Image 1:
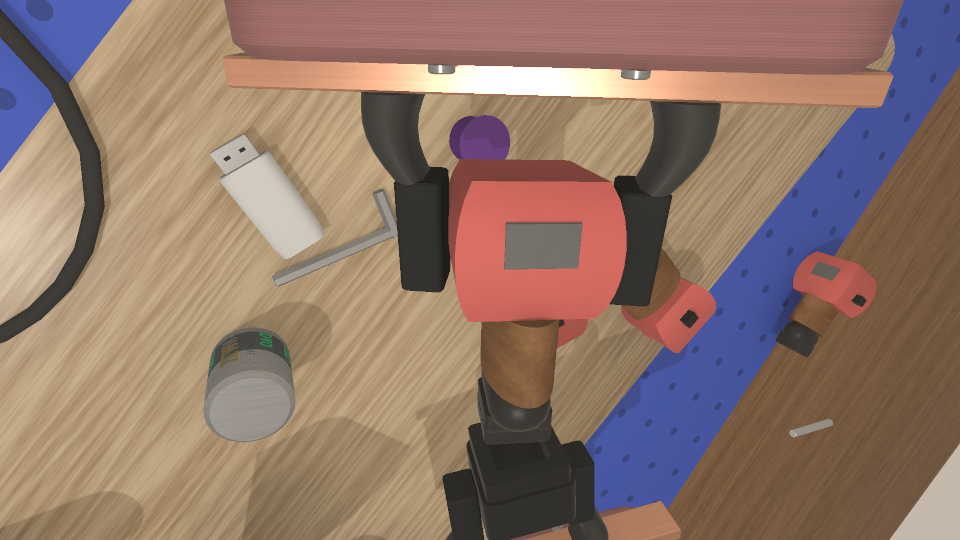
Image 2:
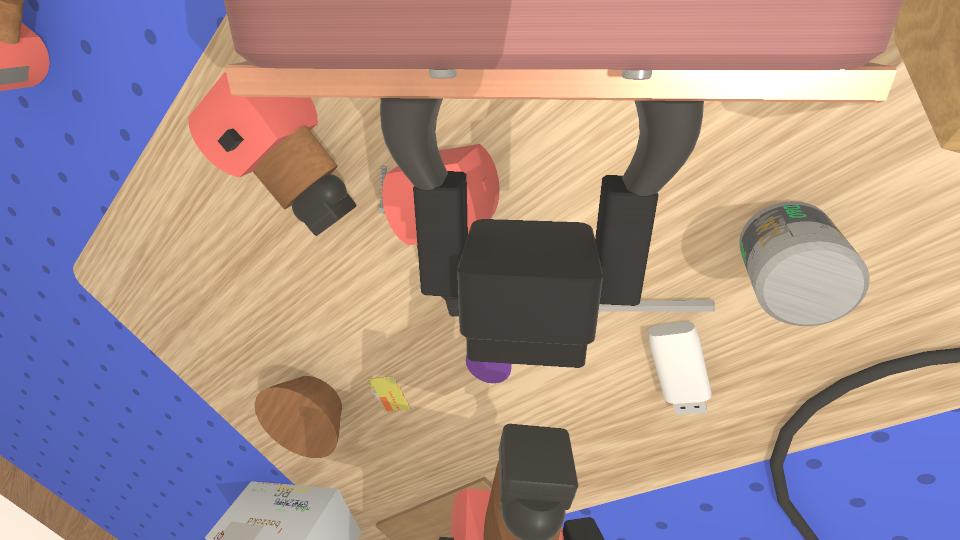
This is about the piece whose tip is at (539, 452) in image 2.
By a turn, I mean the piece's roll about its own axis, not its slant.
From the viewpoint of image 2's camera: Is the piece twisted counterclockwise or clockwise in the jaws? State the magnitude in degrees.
clockwise, 13 degrees
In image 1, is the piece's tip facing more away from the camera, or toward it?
away
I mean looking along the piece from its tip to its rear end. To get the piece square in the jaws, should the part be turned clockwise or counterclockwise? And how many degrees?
counterclockwise, 13 degrees
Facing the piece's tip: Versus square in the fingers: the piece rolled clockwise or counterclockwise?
clockwise
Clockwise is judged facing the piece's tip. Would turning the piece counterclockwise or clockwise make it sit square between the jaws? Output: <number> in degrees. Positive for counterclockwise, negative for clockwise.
13
